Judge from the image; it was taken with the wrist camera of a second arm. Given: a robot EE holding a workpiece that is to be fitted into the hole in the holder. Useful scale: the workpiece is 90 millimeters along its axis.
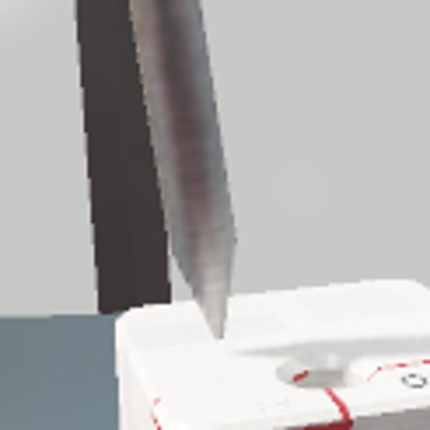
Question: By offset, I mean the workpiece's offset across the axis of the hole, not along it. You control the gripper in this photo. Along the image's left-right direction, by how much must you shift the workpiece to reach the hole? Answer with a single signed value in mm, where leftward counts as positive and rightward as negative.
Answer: -8.0 mm
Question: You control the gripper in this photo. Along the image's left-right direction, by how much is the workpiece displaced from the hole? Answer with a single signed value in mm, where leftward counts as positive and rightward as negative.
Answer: +8.0 mm
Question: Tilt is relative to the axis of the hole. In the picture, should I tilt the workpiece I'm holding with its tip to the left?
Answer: Yes
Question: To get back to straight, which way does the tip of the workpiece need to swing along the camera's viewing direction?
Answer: Toward the camera
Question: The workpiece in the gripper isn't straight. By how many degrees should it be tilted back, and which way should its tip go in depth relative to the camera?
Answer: 5°, tip toward the camera
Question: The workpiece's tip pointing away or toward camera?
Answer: away
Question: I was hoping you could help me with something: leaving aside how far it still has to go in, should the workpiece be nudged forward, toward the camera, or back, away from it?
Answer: forward
